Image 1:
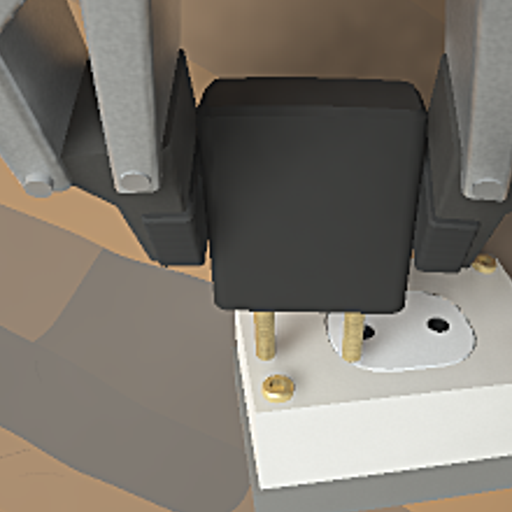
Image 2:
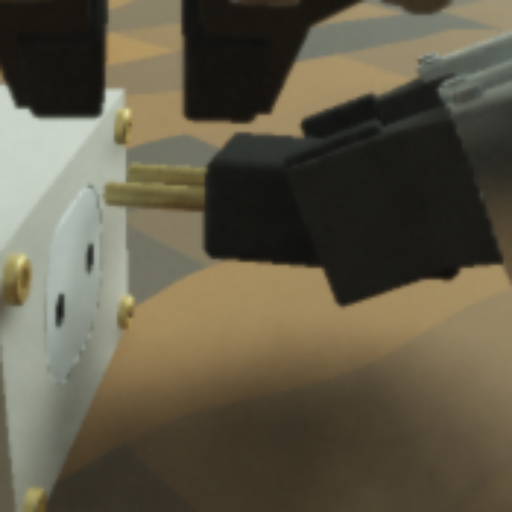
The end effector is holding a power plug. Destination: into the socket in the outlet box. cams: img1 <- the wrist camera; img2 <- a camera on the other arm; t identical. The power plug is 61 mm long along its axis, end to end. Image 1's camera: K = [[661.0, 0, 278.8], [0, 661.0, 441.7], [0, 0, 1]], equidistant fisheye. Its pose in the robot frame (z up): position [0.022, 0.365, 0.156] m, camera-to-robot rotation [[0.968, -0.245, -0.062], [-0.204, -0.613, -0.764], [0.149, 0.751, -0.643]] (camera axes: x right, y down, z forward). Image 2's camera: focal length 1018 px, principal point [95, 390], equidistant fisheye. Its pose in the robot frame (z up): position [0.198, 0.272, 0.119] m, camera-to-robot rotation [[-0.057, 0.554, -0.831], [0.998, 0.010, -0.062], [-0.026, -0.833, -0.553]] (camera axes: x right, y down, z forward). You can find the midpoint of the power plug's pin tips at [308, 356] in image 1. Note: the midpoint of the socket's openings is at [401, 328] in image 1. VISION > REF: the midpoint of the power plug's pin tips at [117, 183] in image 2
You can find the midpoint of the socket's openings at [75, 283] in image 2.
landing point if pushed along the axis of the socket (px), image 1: [308, 361]
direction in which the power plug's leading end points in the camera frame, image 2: [-0.97, -0.10, 0.22]
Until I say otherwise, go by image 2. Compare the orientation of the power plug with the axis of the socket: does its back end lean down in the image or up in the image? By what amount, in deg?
up, 0.9°
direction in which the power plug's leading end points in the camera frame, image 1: [0.02, 0.64, 0.77]
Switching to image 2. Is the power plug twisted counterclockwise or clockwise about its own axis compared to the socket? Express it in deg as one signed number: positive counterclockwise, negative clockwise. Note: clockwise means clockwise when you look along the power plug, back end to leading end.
-11.2
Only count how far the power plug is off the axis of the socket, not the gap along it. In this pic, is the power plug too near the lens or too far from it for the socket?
Too far
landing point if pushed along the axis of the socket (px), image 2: [108, 182]
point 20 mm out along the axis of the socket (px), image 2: [194, 294]
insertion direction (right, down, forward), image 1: [0.02, 0.65, 0.76]
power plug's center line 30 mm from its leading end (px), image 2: [281, 194]
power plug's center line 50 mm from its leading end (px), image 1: [311, 149]
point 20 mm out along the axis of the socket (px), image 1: [410, 258]
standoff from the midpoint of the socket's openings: 1.7 mm
